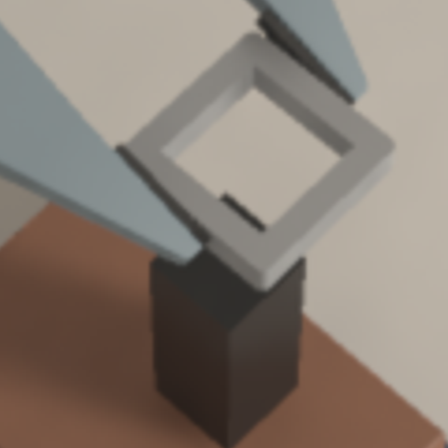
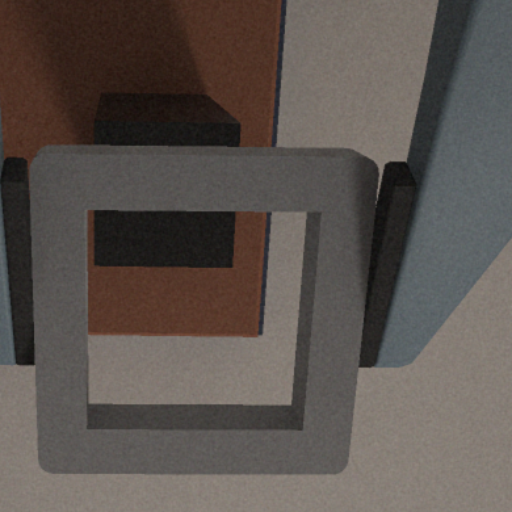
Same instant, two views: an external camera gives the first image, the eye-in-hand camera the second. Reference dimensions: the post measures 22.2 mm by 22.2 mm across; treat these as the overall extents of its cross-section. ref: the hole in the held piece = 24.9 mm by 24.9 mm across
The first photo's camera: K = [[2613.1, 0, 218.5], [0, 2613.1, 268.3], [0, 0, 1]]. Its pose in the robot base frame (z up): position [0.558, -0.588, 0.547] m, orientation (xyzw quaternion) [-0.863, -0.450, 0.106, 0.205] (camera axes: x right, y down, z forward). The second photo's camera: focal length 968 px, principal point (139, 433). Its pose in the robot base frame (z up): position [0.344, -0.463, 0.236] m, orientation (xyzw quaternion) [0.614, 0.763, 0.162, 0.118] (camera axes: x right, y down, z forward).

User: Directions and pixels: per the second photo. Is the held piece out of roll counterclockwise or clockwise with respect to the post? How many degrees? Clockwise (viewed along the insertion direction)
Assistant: 0 degrees

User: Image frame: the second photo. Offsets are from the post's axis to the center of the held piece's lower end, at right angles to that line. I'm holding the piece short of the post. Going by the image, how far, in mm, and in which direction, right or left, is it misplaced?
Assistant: 1.5 mm, right

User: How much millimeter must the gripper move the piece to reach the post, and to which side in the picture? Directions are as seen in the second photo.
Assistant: 1.5 mm to the left

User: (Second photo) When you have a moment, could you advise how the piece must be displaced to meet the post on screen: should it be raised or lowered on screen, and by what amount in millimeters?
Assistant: Raised, 5.7 mm

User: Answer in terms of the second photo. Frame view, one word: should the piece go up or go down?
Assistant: up
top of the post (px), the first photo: (227, 260)
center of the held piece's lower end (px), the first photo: (257, 169)
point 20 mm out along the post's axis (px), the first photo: (228, 213)
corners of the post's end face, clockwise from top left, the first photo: (148, 262), (225, 191), (306, 259), (229, 332)
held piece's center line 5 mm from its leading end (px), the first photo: (257, 156)
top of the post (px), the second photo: (165, 196)
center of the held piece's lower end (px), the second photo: (193, 305)
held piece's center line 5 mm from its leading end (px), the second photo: (196, 317)
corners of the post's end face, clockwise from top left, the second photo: (94, 120), (241, 123), (232, 268), (94, 266)
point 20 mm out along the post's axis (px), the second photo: (171, 221)
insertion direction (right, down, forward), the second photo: [-0.02, -0.39, 0.92]
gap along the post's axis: 42.4 mm
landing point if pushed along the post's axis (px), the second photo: (174, 232)
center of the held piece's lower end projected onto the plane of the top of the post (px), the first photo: (254, 272)

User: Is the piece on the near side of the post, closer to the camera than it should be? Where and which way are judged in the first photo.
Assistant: Yes

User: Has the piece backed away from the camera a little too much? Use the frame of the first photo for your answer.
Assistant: No

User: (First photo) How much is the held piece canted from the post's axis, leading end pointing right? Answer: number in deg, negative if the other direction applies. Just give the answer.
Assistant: 0
